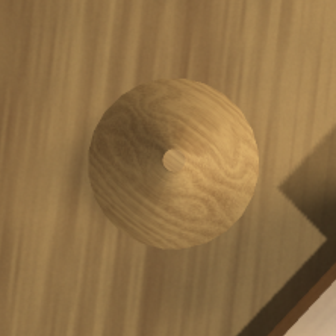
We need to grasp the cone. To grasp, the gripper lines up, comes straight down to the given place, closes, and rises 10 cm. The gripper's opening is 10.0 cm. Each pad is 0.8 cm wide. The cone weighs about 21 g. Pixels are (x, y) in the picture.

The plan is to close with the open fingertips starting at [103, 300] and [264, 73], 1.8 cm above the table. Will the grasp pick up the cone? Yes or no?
No
